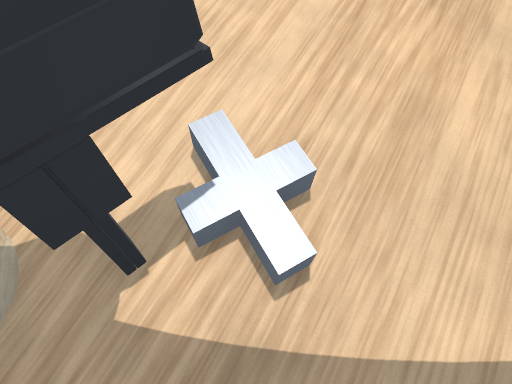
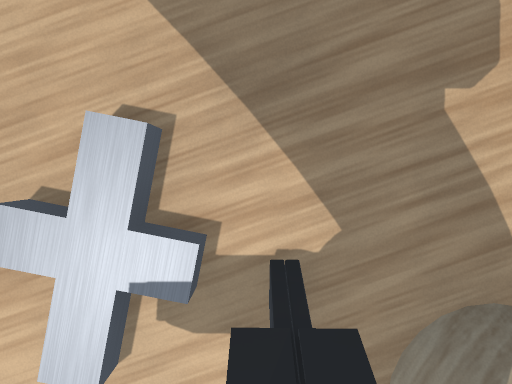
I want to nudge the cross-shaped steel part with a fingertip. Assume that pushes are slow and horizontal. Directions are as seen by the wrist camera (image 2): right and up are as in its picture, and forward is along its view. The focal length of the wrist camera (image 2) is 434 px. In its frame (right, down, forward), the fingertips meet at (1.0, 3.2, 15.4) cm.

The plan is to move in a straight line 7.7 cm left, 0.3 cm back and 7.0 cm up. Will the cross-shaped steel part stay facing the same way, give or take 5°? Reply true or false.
false

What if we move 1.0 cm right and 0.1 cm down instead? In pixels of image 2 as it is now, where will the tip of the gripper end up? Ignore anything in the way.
(313, 283)

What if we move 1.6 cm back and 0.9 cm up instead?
(287, 261)
